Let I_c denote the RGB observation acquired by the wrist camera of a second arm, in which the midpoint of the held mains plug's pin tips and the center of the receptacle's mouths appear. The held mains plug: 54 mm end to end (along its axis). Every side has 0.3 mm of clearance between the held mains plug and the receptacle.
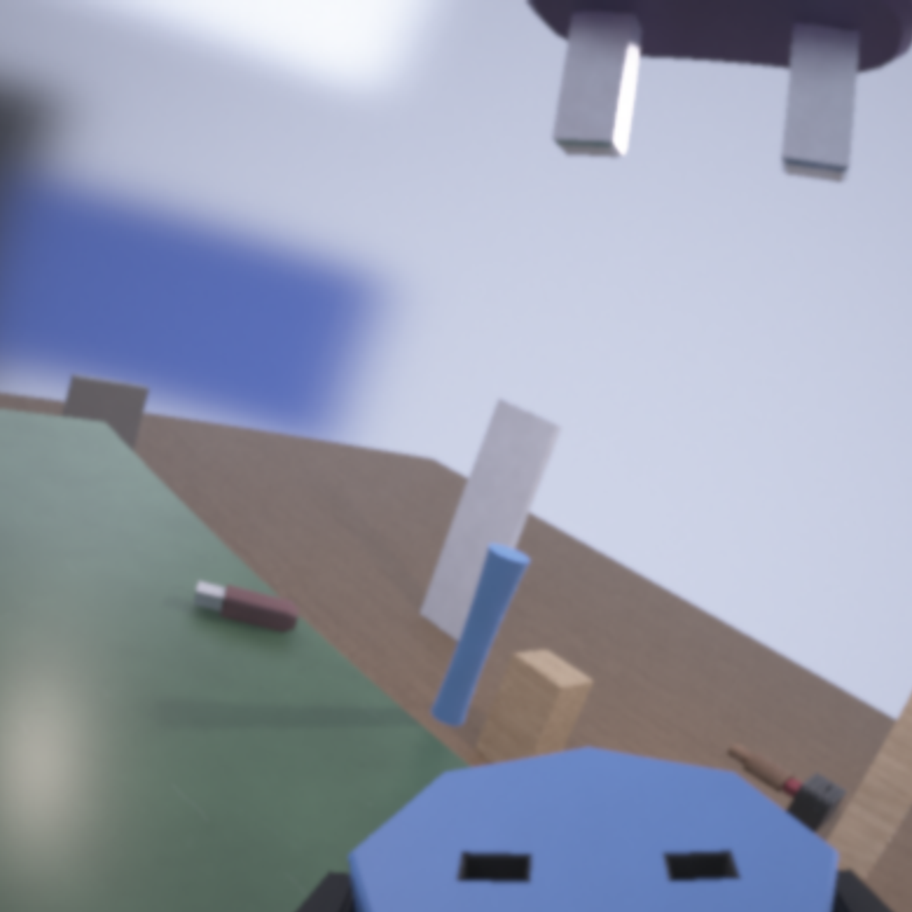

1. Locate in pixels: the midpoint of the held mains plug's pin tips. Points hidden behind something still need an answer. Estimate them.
(698, 159)
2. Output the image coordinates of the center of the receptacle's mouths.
(598, 868)
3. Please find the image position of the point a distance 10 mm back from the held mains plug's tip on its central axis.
(710, 68)
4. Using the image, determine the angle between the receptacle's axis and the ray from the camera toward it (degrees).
54
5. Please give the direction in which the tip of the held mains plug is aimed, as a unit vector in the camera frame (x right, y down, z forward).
[-0.14, 0.97, 0.21]
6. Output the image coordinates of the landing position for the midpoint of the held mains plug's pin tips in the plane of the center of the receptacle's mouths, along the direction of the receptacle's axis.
(670, 840)
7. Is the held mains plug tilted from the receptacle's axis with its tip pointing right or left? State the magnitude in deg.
7 deg left
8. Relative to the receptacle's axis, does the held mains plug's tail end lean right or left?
right
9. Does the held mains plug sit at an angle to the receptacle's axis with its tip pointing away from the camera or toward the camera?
toward
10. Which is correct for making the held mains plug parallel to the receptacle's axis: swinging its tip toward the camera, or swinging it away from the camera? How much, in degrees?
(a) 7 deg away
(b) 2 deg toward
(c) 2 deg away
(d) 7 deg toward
c
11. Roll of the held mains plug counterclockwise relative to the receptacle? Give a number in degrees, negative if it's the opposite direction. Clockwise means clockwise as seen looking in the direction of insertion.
-17
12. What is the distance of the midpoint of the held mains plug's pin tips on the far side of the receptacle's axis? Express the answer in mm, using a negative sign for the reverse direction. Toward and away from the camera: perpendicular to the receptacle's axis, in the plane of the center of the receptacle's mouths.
6.1
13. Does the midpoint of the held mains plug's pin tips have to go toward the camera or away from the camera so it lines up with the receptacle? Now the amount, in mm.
6.1 mm toward
